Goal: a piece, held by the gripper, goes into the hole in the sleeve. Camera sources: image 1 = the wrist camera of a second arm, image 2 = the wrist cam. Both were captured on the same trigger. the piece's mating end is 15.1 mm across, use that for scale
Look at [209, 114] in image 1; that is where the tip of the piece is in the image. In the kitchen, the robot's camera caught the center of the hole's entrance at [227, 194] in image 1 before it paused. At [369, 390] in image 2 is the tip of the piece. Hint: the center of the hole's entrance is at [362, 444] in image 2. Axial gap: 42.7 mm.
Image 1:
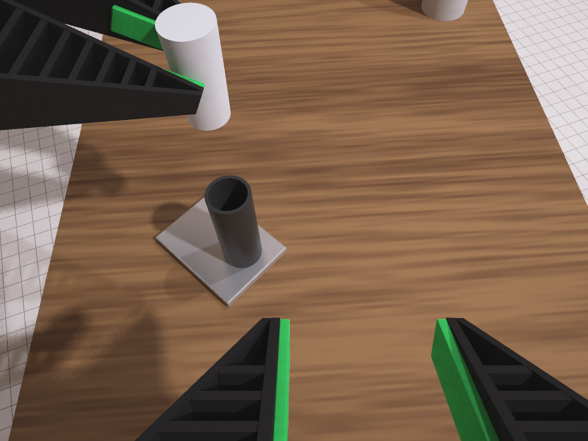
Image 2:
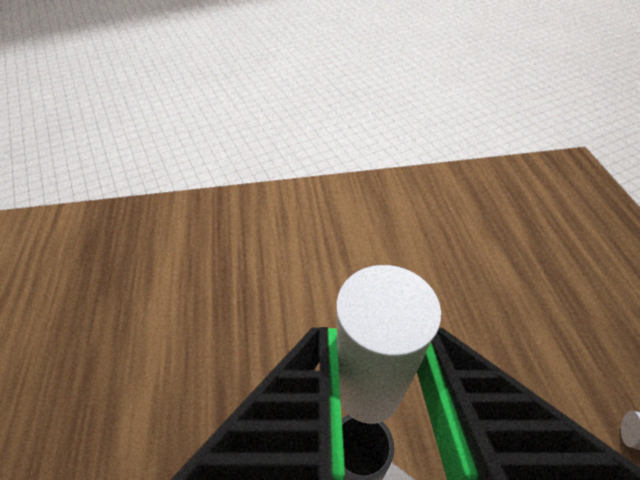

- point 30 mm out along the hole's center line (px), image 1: [214, 144]
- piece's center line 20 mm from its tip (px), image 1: [196, 64]
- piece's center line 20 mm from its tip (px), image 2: [378, 347]
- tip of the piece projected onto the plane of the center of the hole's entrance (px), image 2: [356, 444]
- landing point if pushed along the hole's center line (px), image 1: [228, 190]
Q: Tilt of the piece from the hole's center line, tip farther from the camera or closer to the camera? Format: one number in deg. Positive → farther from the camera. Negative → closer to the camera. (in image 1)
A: 0.2
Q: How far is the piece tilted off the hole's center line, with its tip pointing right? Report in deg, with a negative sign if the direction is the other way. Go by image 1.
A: -0.4
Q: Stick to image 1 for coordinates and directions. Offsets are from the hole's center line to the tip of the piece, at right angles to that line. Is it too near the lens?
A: No
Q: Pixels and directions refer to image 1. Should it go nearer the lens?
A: Yes
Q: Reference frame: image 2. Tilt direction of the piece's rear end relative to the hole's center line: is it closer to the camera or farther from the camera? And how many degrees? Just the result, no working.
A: 0.4° farther
